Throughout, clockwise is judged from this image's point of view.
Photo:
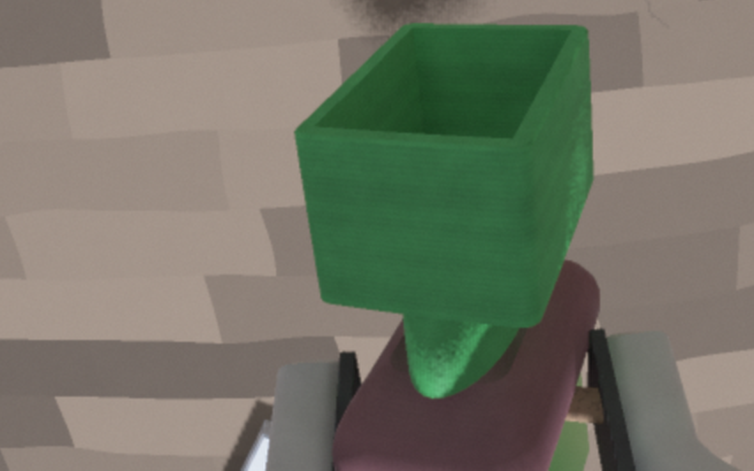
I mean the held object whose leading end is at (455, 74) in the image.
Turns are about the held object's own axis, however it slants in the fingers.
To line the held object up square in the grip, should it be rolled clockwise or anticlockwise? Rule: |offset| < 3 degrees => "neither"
anticlockwise
